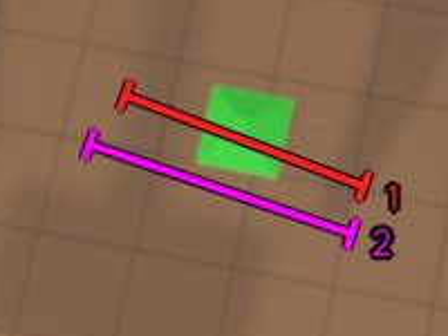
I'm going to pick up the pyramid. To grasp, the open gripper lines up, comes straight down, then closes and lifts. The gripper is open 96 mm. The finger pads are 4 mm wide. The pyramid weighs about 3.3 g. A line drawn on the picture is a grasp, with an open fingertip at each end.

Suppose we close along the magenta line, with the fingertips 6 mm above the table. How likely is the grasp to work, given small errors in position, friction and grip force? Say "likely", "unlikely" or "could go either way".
unlikely
